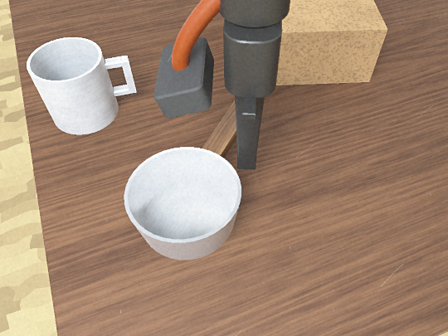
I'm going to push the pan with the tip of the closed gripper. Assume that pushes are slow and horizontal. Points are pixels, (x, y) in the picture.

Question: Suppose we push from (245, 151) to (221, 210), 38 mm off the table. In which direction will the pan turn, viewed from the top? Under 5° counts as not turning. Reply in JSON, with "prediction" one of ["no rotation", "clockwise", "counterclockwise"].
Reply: {"prediction": "clockwise"}
